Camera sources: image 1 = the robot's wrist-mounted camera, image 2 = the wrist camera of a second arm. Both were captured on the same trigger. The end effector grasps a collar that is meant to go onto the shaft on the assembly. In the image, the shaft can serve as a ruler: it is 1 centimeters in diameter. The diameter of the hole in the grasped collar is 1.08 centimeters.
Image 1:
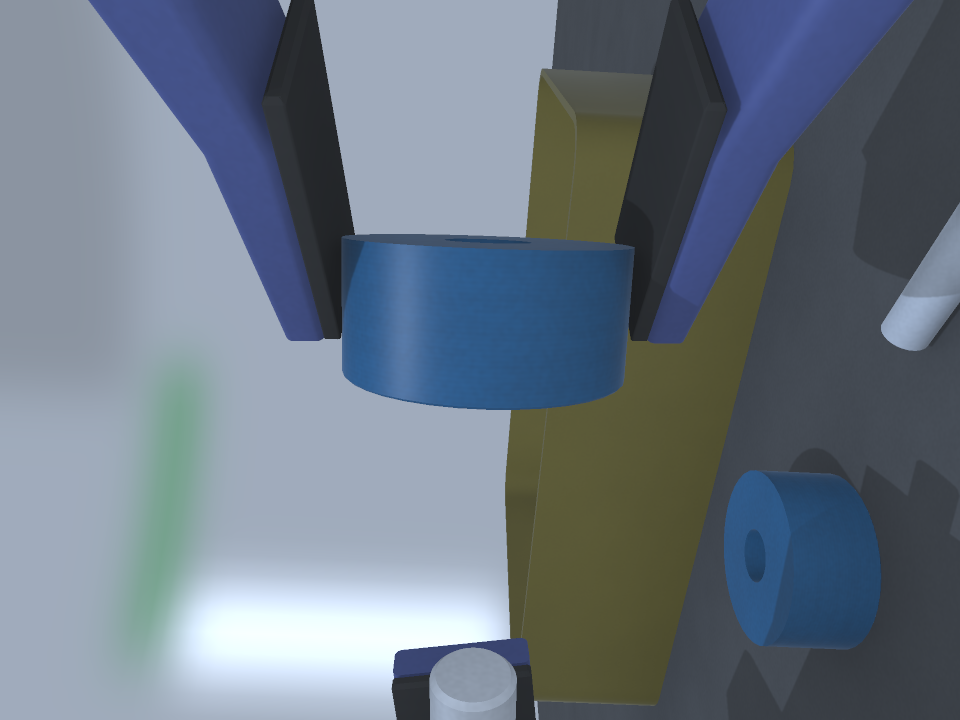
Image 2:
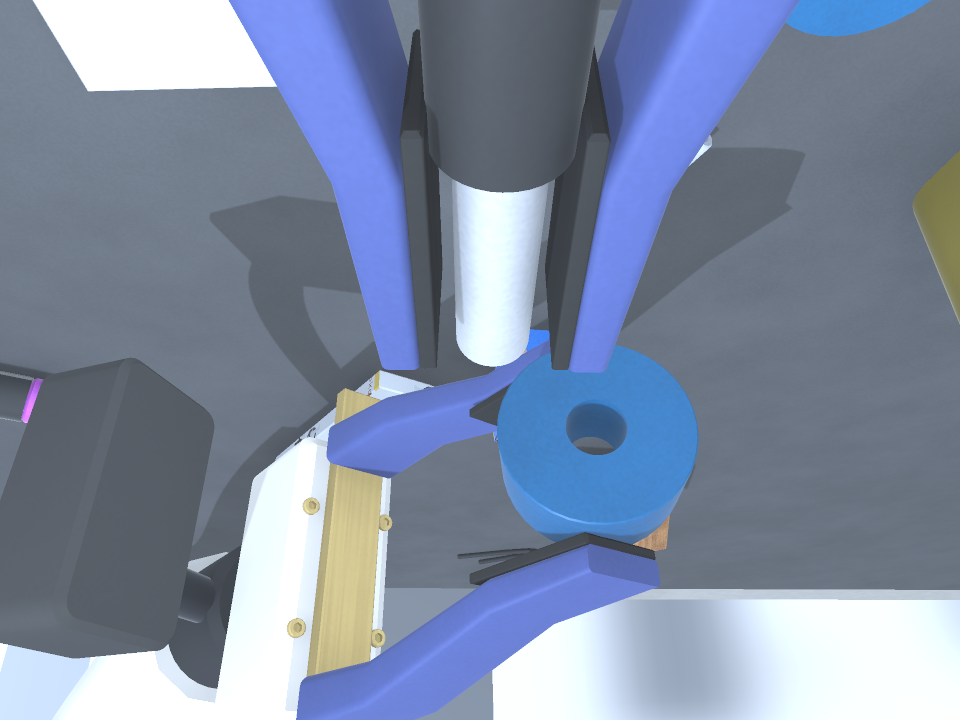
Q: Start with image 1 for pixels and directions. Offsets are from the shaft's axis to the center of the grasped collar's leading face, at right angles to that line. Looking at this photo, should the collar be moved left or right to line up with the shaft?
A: It should be moved left.
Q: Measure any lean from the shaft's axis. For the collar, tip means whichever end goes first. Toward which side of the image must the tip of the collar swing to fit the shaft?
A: Right
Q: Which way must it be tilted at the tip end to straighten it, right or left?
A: right
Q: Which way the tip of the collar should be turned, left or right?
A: It should be turned to the right.
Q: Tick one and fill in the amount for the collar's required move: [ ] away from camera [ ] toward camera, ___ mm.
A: Toward camera, 19 mm
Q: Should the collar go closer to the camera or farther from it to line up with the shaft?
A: Closer
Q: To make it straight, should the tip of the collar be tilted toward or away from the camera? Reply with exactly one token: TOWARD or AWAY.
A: AWAY
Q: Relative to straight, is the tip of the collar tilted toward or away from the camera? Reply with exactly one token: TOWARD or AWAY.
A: TOWARD
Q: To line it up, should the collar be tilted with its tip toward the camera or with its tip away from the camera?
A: Tilt it 5° with its tip away from the camera.
